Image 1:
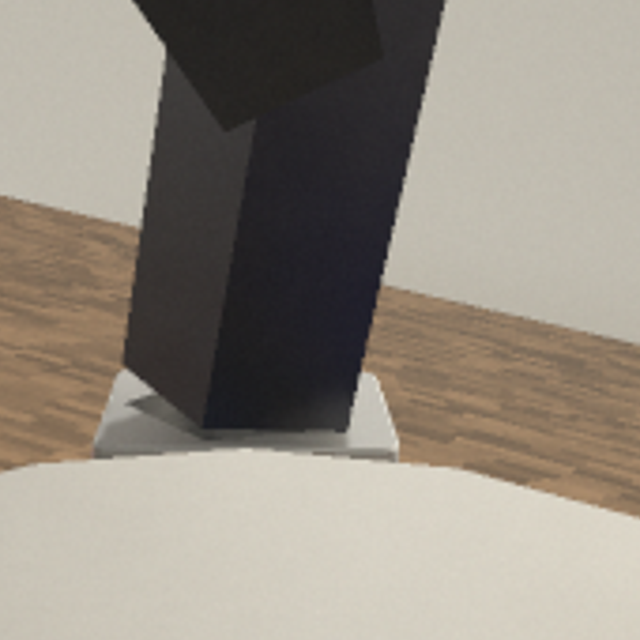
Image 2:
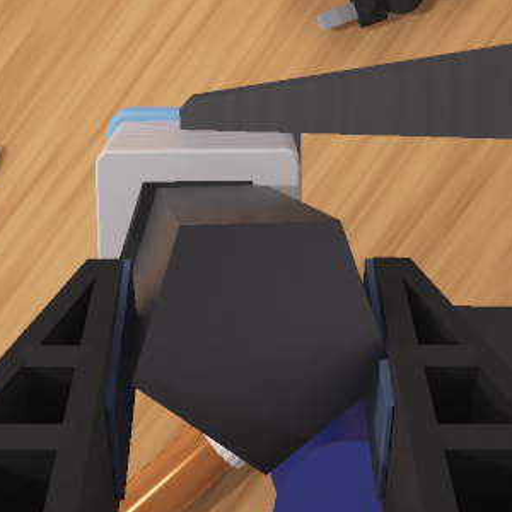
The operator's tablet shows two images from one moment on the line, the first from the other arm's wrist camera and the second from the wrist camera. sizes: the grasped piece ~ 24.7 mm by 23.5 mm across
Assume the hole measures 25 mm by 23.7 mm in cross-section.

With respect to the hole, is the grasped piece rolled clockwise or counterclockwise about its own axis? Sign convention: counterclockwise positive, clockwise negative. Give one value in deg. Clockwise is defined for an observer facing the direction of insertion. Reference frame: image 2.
0
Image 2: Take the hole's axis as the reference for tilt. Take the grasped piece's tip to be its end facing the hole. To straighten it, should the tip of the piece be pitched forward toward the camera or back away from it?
The tip should be pitched forward toward the camera.
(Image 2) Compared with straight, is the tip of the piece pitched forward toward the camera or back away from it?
The tip is pitched back away from the camera.
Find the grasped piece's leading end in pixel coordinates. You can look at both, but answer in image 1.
(244, 385)
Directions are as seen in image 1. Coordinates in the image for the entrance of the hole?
(246, 404)
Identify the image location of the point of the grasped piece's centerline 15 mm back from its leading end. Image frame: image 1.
(270, 248)
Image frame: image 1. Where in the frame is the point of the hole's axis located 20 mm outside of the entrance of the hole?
(248, 216)
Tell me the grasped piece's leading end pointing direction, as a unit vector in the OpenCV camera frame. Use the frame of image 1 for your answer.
[-0.18, 0.89, 0.43]
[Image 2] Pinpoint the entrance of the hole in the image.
(198, 254)
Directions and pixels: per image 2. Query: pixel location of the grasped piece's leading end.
(213, 261)
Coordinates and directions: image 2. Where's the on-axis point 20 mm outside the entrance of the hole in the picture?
(192, 302)
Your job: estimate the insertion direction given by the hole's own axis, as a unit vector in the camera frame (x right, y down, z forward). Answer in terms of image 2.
[0.02, -0.14, 0.99]
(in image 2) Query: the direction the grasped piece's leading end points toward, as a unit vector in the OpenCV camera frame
[-0.10, 0.03, 0.99]
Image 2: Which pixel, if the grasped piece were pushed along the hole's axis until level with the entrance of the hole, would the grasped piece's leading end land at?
(214, 255)
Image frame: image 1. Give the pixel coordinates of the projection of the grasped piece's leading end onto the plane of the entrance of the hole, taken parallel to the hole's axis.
(244, 410)
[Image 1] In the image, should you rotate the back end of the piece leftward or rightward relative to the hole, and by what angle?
Leftward, 9°
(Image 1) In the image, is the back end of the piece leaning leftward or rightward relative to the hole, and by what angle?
Rightward, 9°
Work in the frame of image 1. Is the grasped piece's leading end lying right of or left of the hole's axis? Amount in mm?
0 mm
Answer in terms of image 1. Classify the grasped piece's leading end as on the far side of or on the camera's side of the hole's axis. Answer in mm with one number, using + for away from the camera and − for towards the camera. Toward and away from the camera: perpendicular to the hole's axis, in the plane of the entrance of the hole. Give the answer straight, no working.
-2
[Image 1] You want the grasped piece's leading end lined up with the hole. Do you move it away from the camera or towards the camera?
away
